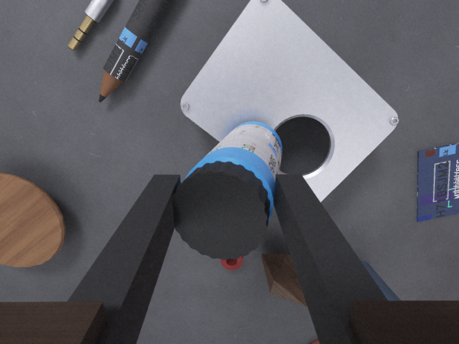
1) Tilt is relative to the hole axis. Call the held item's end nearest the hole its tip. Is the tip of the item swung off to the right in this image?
Yes.
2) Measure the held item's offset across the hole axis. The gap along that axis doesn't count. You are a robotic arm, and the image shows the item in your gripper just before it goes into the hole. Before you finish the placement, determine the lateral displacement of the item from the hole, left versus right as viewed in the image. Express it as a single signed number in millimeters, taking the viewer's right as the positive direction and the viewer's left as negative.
-34.3 mm
